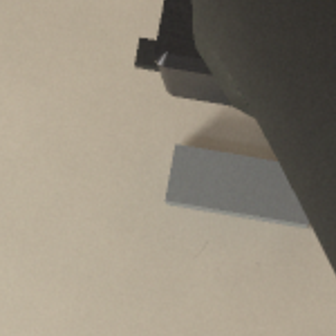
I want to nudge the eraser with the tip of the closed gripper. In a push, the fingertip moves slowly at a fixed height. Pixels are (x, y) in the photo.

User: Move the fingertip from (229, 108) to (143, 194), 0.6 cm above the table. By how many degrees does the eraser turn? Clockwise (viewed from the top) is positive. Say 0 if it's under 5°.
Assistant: -29
